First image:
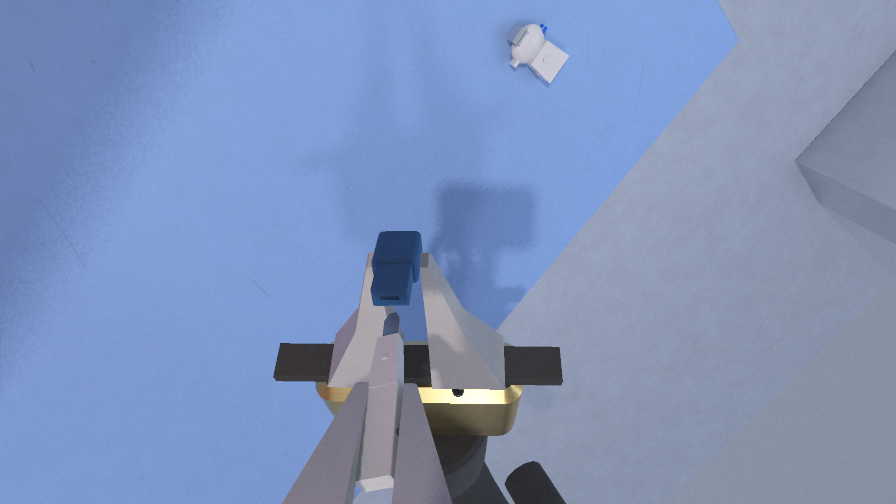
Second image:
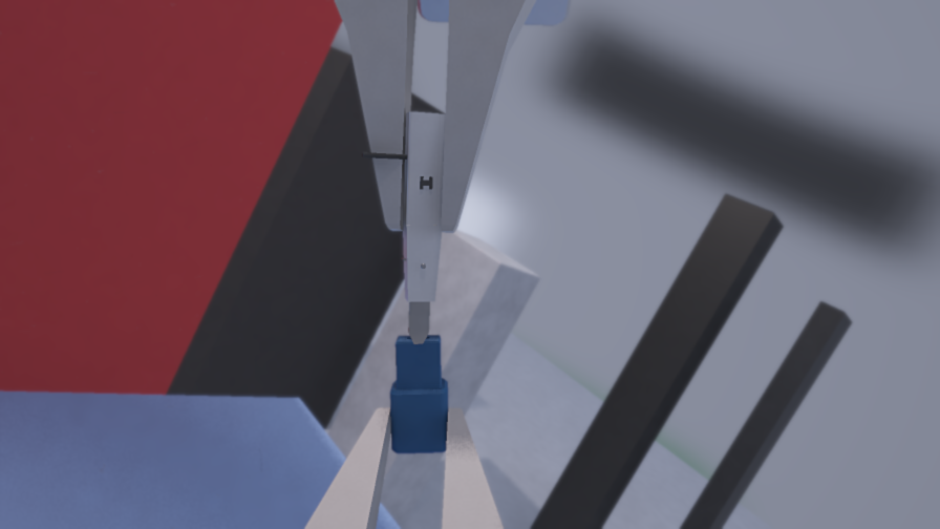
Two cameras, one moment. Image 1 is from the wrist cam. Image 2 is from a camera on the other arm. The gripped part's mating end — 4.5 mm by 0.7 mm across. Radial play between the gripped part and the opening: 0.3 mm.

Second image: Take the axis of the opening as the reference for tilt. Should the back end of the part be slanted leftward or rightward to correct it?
It should be slanted leftward.
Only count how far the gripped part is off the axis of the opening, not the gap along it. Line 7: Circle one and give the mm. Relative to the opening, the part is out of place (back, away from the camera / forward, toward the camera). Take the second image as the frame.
Forward, toward the camera, 5 mm
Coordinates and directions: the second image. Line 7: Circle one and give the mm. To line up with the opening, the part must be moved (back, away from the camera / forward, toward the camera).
Back, away from the camera, 5 mm
